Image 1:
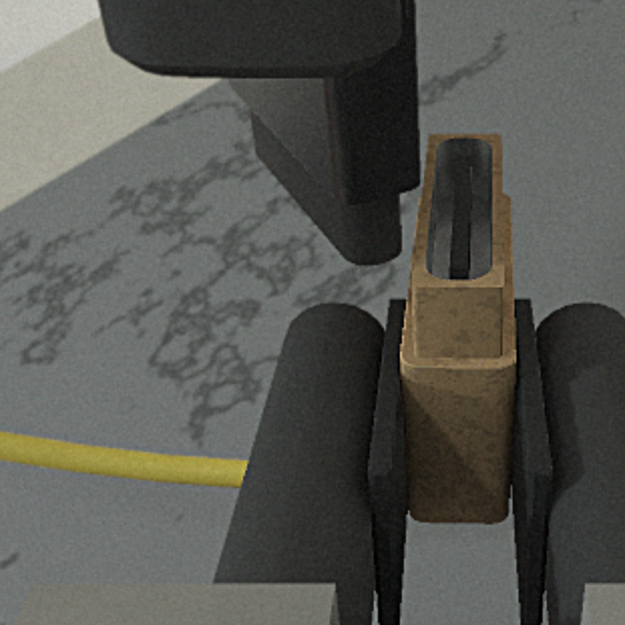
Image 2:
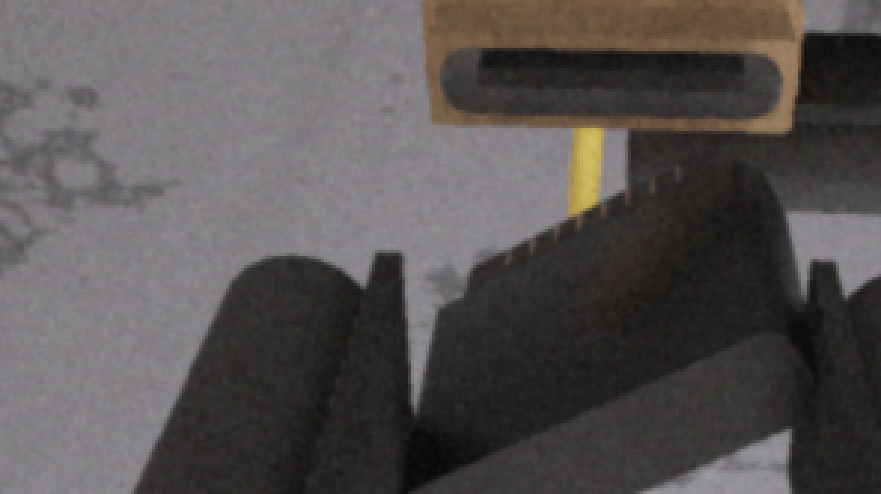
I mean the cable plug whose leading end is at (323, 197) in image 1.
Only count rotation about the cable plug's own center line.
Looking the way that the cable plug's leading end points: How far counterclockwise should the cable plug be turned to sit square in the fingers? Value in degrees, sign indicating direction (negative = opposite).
-30
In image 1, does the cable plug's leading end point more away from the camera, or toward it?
away
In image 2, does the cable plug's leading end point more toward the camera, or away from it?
away
